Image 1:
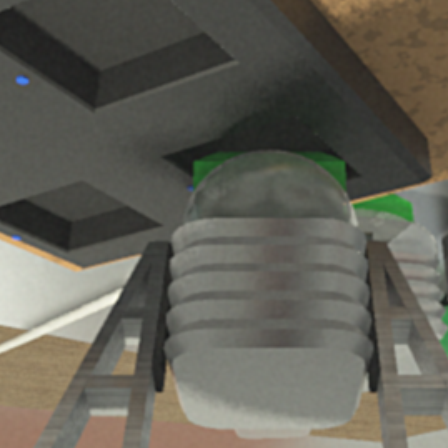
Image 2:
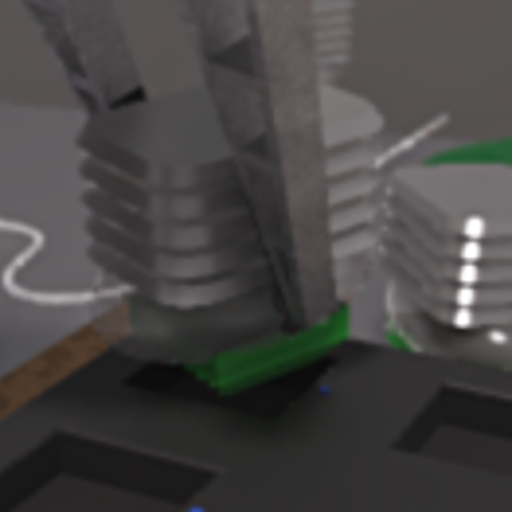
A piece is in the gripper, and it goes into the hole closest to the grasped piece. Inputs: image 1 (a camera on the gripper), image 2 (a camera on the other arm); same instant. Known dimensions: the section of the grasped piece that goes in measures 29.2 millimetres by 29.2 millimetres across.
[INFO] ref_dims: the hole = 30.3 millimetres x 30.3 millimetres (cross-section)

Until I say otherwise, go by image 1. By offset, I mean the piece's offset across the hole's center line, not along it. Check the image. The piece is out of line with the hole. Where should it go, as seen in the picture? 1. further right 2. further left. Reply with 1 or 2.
2

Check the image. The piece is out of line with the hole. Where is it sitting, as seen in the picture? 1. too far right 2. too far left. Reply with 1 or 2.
1

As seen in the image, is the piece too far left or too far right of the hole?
Too far right

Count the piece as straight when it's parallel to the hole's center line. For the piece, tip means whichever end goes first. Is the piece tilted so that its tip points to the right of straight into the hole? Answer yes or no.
yes

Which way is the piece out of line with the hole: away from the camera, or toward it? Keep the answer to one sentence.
It is out of line away from the camera.

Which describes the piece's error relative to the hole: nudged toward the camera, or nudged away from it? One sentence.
It's nudged away from the camera.

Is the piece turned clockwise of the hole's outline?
Yes.

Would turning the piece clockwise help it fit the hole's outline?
No.

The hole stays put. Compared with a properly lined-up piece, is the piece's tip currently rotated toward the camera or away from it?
The tip is rotated 7° away from the camera.
